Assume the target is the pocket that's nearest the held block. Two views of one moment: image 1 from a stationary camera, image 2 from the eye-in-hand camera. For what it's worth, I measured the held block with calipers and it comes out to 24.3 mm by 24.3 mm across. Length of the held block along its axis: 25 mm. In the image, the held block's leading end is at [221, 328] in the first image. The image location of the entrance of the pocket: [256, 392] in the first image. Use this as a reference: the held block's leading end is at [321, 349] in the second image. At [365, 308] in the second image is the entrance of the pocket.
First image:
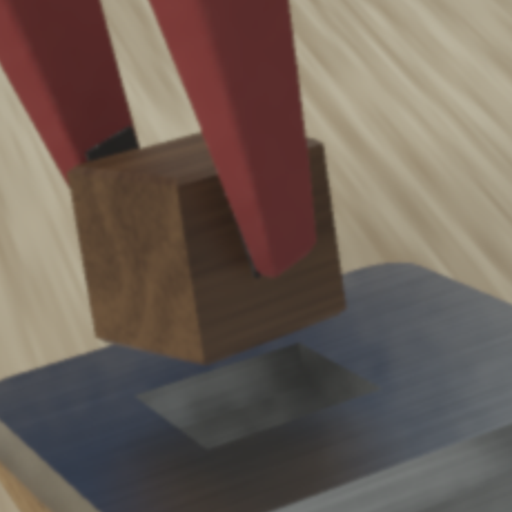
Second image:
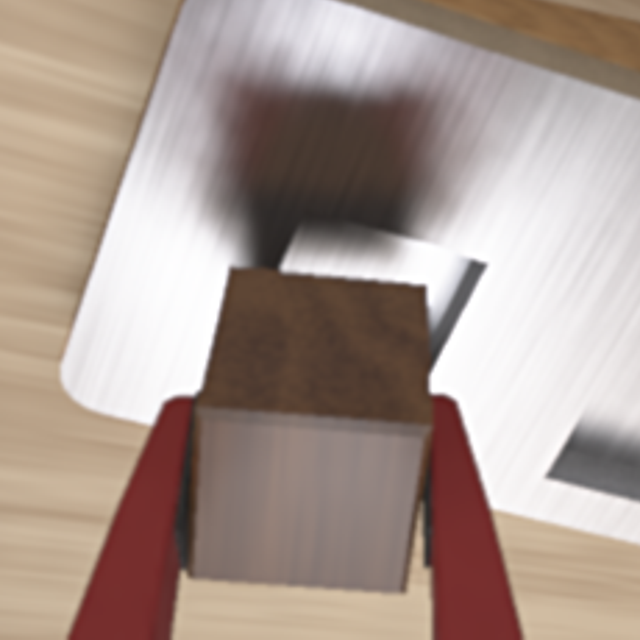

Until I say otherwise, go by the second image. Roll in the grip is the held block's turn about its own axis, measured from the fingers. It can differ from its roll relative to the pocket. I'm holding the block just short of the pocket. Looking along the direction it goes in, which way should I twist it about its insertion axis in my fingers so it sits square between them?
Counterclockwise

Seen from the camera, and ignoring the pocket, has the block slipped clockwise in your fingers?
Yes
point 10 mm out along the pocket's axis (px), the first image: [244, 323]

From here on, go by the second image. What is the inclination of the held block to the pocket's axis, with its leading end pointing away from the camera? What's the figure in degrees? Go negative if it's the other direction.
3
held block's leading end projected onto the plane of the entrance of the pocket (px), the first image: [231, 384]

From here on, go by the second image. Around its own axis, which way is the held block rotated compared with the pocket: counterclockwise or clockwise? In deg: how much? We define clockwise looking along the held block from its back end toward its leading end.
counterclockwise, 15°

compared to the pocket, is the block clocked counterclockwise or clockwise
counterclockwise
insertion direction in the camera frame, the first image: [0.13, 0.95, 0.28]
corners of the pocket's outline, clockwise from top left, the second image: [306, 209], [490, 262], [419, 398], [245, 352]

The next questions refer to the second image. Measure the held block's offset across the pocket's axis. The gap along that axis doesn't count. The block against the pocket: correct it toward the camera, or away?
away

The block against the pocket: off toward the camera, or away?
toward the camera
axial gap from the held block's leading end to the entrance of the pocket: 8.1 mm
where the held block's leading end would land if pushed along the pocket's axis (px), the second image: [323, 304]
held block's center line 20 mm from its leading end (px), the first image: [199, 186]

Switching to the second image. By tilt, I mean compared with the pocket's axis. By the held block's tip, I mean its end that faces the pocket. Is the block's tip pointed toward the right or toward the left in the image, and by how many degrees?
Toward the right, 2°
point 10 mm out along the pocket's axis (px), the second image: [365, 364]

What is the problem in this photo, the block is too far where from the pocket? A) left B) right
A

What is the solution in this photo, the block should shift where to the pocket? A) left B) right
B
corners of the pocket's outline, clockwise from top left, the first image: [134, 395], [298, 342], [382, 388], [207, 449]
